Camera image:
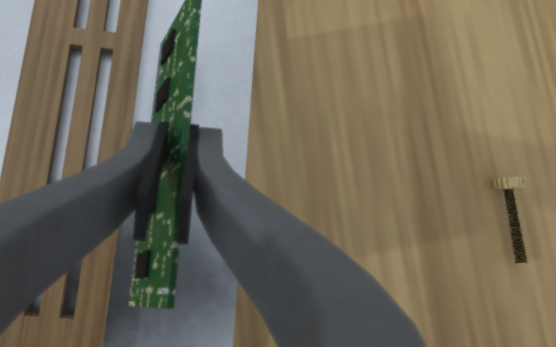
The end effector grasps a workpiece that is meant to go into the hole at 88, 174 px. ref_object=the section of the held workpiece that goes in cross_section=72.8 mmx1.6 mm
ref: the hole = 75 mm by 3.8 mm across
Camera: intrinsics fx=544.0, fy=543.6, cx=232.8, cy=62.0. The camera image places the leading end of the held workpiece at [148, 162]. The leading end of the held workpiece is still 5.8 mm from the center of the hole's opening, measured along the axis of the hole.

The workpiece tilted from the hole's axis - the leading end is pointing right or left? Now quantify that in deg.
Left, 13°
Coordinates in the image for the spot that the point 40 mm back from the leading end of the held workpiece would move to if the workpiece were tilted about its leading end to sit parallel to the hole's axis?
[144, 146]
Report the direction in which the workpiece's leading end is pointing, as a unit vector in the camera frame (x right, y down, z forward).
[-0.34, 0.37, 0.86]
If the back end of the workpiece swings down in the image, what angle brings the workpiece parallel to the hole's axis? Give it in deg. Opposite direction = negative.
8
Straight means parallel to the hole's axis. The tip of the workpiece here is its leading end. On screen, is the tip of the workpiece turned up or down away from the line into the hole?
down
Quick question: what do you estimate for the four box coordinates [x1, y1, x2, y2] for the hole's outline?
[59, 47, 113, 318]
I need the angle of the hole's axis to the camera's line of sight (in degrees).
8°
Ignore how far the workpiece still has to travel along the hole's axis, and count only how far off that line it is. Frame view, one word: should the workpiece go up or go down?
down
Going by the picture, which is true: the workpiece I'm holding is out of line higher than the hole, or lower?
higher
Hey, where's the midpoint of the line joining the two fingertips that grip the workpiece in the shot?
[178, 140]
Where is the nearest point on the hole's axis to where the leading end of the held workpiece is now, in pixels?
[85, 173]
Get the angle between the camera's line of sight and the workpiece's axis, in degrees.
17°
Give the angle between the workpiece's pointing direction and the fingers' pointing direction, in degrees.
39°
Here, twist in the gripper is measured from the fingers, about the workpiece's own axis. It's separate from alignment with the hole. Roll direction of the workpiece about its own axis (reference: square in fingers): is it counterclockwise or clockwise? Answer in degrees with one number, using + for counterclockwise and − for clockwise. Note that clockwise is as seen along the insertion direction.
1
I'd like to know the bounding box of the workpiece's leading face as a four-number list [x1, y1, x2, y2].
[128, 49, 164, 299]
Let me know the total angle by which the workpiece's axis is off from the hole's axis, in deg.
15°
